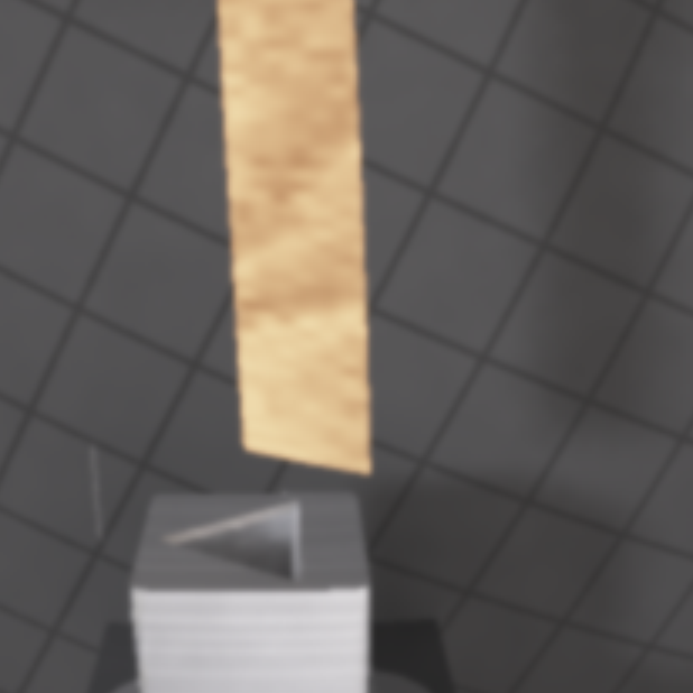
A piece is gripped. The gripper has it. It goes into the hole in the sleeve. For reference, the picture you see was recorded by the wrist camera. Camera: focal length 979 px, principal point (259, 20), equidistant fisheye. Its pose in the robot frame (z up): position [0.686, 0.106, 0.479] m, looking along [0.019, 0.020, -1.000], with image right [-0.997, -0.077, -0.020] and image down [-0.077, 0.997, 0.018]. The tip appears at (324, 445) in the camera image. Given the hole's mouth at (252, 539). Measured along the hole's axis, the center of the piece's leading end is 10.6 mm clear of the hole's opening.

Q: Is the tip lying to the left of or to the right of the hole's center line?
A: Right

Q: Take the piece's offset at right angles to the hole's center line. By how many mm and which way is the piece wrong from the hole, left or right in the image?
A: 5.9 mm right

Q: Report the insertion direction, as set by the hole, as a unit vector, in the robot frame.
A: [-0.10, 0.99, 0.00]

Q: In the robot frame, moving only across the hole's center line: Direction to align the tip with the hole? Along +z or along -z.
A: -z

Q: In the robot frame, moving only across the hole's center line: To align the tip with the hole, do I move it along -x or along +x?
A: +x

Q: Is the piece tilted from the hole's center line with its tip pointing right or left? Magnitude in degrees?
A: 2° right

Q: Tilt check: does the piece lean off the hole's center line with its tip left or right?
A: Right

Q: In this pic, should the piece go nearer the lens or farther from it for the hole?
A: Farther

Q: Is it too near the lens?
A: Yes

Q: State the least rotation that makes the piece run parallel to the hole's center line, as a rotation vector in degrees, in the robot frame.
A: [0, 0, -2]

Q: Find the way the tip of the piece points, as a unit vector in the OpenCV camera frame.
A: [0.05, 1.00, 0.02]

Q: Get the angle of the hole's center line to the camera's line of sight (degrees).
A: 59

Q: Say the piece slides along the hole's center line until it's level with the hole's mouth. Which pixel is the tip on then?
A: (324, 558)

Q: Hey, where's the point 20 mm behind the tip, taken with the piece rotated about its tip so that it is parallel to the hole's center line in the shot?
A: (321, 193)
